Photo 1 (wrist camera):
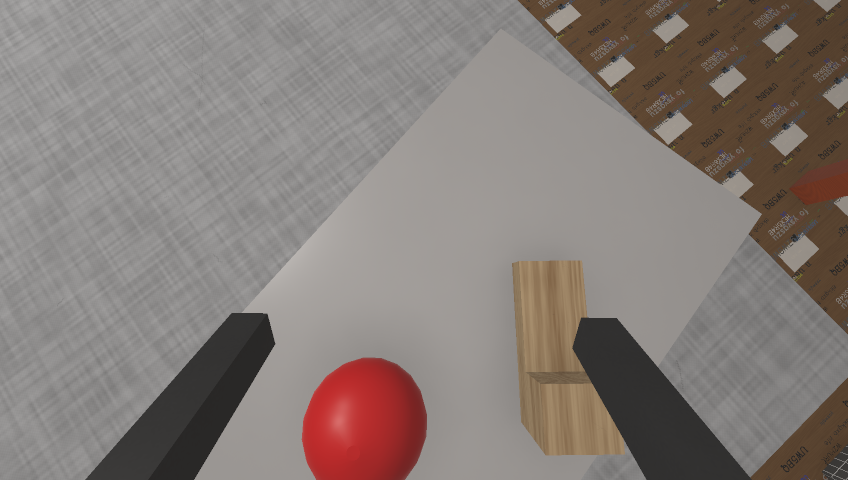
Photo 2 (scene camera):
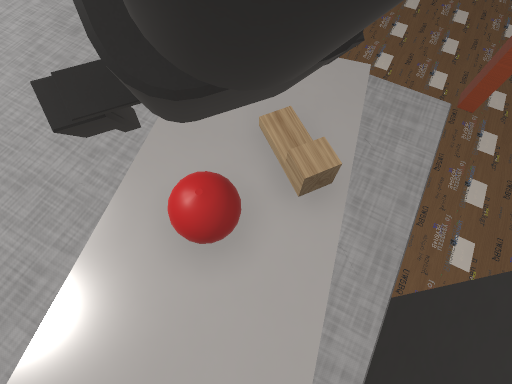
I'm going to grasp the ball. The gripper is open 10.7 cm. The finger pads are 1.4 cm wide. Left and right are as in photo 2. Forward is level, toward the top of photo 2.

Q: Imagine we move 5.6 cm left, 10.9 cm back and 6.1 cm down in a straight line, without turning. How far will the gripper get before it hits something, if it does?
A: About 9.2 cm
